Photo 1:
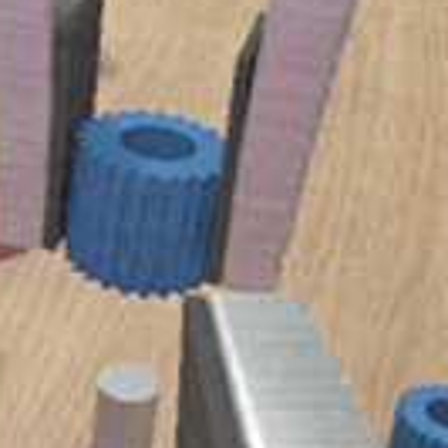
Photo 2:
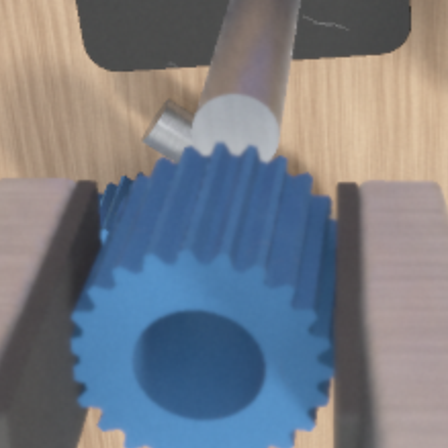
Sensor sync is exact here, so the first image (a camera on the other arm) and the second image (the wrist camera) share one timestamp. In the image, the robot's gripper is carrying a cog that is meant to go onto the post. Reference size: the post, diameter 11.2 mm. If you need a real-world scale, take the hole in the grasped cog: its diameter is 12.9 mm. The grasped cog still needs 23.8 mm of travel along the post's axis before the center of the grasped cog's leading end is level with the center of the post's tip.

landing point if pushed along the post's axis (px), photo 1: (123, 372)
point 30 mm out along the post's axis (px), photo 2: (208, 255)
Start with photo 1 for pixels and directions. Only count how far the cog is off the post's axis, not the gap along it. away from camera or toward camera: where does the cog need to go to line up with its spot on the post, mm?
toward camera, 3 mm
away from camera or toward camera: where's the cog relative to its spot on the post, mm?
away from camera, 3 mm
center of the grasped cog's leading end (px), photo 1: (138, 258)
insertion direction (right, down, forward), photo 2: [0.02, -0.41, 0.91]
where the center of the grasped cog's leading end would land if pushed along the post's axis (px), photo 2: (248, 152)
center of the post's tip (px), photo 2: (235, 134)
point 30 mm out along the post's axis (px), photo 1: (147, 235)
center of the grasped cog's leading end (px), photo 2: (230, 246)
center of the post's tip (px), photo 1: (128, 381)
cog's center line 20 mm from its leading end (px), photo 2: (202, 353)
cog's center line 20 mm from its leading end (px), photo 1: (156, 154)
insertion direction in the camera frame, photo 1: [-0.07, 0.87, 0.49]
